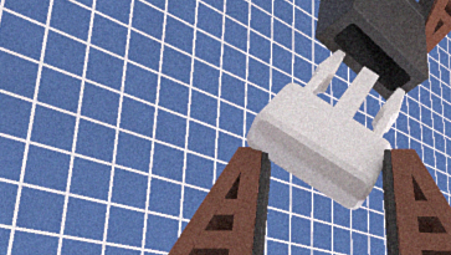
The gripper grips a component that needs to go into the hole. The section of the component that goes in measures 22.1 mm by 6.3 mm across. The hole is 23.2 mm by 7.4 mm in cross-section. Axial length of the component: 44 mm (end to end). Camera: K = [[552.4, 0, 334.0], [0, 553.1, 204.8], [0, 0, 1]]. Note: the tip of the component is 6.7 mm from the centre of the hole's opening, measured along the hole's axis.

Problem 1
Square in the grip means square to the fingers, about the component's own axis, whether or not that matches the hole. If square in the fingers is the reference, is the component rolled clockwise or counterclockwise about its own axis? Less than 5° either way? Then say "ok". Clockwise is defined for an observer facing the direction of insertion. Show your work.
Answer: Across its tip, its midline runs from (332, 59) to (399, 101)
Square in the fingers, that would run from (328, 75) to (404, 85)
So it's rolled about 26° clockwise
Answer: Clockwise

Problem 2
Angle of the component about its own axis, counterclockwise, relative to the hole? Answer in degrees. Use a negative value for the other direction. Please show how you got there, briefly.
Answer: Across its tip, its midline runs from (332, 59) to (399, 101)
Matched to the hole, that would run from (341, 49) to (390, 110)
So it's rolled about 21° counterclockwise
Answer: 21

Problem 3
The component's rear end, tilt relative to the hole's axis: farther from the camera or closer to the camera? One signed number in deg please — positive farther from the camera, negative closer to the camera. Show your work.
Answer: Tip at (366, 80)
30 mm back along its center line: (329, 133)
If it were straight, that would be at (362, 166)
The difference has a component of 26.3 px closer to the camera
At about 3.31 px/mm, that's 26.3 / 3.31 = 7.9 mm
Its rear end leans asin(7.9 / 30) = 15° that way, so its tip points farther from the camera
Answer: -15

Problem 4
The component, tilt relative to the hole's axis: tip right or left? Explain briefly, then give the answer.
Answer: Tip at (366, 80)
30 mm back along its center line: (329, 133)
If it were straight, that would be at (362, 166)
The difference has a component of 33.8 px left
At about 4.65 px/mm, that's 33.8 / 4.65 = 7.3 mm
Its rear end leans asin(7.3 / 30) = 14° that way, so its tip points right
Answer: Right

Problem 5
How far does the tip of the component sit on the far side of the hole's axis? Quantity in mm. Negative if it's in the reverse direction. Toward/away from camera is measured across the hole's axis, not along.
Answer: 1.6

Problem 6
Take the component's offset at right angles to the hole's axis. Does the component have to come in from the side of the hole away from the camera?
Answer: Yes

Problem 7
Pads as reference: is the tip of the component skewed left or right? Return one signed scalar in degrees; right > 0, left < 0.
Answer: 18
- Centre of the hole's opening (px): (373, 59)
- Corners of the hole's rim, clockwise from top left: (331, 39), (352, 21), (413, 78), (391, 93)
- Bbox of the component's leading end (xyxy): [327, 49, 405, 111]
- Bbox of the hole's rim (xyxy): [331, 21, 413, 93]
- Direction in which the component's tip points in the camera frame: [0.30, -0.55, 0.78]
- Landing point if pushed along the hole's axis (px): (366, 64)
